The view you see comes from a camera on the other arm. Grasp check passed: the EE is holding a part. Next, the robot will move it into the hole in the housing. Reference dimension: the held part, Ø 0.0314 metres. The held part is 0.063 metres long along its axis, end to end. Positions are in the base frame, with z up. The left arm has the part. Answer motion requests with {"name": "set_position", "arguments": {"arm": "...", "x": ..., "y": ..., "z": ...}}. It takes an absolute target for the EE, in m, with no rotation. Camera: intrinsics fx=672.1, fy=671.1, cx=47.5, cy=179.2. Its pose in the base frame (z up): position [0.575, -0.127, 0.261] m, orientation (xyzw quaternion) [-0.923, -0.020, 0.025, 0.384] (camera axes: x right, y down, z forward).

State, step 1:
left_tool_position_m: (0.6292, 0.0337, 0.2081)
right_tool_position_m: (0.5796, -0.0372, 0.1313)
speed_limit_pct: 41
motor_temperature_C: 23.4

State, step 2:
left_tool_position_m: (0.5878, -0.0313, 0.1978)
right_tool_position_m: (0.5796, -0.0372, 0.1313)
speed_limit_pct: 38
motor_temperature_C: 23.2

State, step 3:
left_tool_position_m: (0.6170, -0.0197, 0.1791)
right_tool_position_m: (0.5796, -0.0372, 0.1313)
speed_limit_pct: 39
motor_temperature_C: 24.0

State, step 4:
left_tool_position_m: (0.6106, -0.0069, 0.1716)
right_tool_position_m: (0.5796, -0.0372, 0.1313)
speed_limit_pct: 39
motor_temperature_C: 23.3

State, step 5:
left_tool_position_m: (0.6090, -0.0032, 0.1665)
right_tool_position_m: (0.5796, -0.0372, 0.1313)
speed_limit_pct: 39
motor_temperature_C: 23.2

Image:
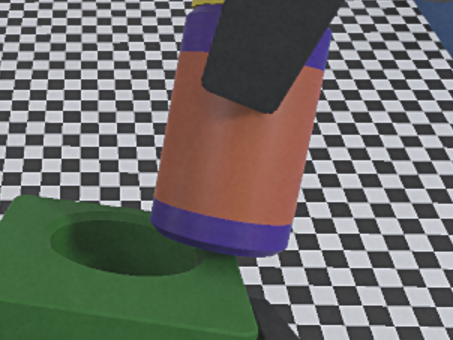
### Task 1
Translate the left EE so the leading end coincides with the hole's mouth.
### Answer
{"name": "set_position", "arguments": {"arm": "left", "x": 0.5879, "y": -0.0034, "z": 0.1660}}
